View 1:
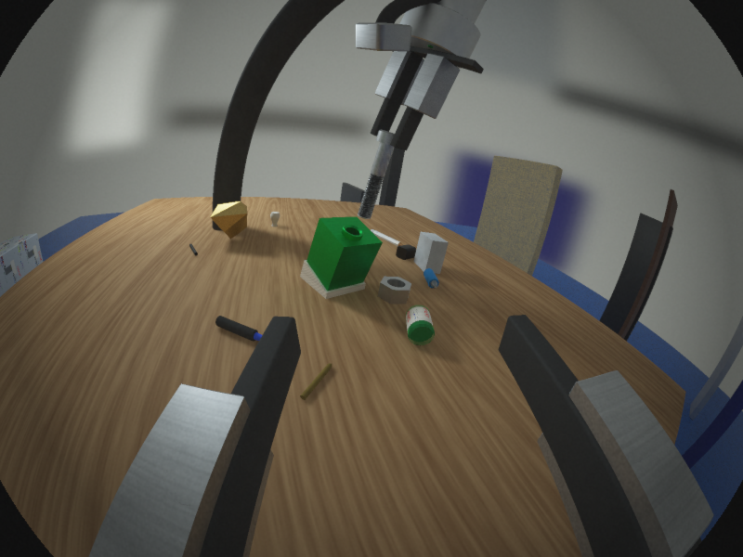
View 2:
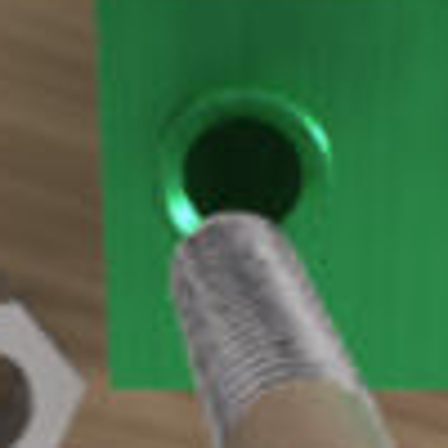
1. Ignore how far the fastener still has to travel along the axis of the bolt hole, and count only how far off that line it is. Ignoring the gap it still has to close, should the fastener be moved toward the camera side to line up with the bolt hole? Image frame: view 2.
Yes
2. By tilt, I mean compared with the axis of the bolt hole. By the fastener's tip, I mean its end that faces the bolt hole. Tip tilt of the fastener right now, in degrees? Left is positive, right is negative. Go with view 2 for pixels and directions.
+8°
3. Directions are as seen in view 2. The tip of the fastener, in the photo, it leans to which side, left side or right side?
left
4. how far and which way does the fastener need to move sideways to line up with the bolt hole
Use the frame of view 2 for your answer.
1.5 mm right
